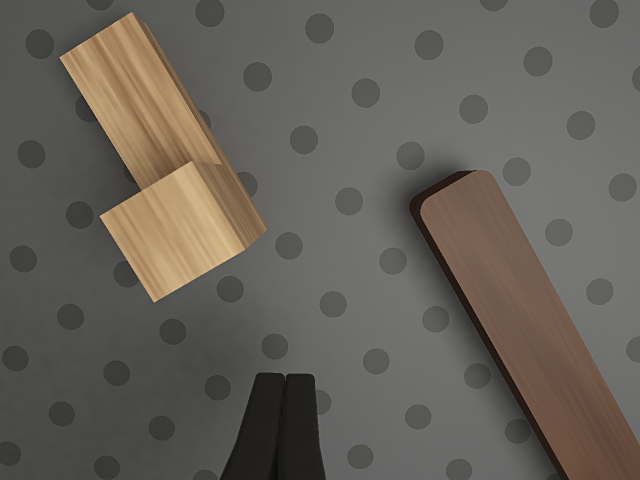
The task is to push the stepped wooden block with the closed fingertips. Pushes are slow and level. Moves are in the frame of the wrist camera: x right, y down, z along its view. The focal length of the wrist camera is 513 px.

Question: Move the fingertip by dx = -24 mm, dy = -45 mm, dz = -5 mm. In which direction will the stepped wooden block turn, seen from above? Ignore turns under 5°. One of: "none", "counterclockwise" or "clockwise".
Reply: none

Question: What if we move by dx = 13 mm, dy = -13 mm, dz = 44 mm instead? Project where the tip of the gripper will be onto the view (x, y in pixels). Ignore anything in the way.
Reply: (326, 331)
